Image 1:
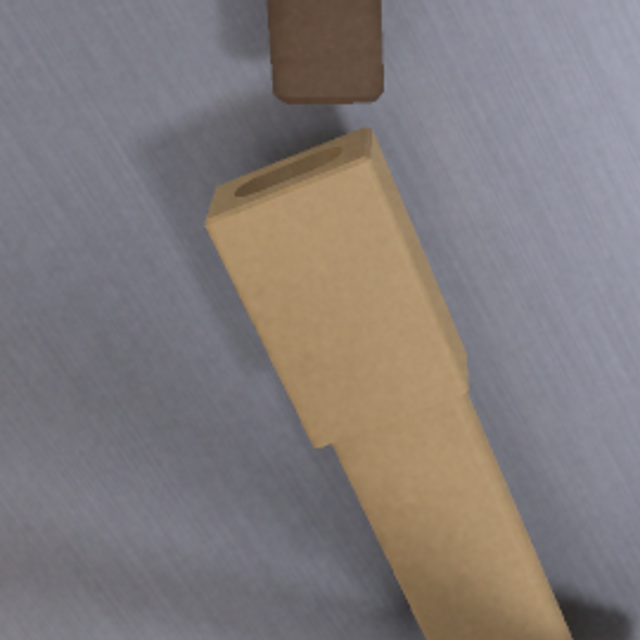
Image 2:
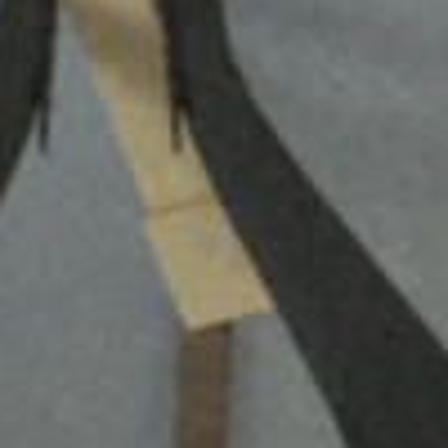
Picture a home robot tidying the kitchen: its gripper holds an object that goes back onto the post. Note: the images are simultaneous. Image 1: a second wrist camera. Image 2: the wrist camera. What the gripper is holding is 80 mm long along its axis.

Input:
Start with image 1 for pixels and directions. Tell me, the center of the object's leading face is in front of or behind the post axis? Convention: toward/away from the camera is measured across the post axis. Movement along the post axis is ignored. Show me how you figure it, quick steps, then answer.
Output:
Image 1: leading end at (288, 171), post at (329, 100)
Image 2: leading end at (229, 302), post at (206, 321)
Let g be the gap along the axis, d the offset away from image 1's camera, and s the offset to the right in image 1
s ≈ -3.1 mm
In image 1 it looks 4.6 mm out along the axis: 0.98 g - 0.2 d = 4.6
In image 2 it looks 2.7 mm out along the axis: 0.78 g + 0.62 d + 0.01 s = 2.7
Solving: g = 4.5 mm, d = -1.2 mm
Answer: in front

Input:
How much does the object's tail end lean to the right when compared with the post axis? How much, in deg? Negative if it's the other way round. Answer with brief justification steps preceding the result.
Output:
Leading end at (288, 171)
30 mm back along its center line: (451, 532)
If it were straight, that would be at (314, 565)
The difference has a component of 139.2 px to the right
At about 12.93 px/mm, that's 139.2 / 12.93 = 10.8 mm
Its tail end leans asin(10.8 / 30) = 21° that way, so its leading end points to the left
Answer: 21

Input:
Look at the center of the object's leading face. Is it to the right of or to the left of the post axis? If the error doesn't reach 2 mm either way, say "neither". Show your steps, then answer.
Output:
Leading end at (288, 171), post at (329, 100)
Gap along the axis ≈ 4.4 mm
Pushed straight on, it lands at (283, 105)
Its miss has a component of 45.8 px to the left
Scale that way ≈ 14.93 px/mm
Offset = 45.8 / 14.93 = 3.1 mm
Answer: left
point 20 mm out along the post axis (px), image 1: (344, 380)
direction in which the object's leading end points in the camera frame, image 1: [-0.35, -0.77, -0.53]
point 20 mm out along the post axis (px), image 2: (211, 198)
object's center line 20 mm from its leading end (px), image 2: (180, 179)
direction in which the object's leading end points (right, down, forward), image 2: [0.35, 0.89, 0.30]
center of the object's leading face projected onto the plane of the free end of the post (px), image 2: (227, 328)

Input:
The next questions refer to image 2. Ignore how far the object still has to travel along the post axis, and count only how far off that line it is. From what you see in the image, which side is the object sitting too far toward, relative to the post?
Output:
The right

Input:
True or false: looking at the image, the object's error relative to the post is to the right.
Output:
True
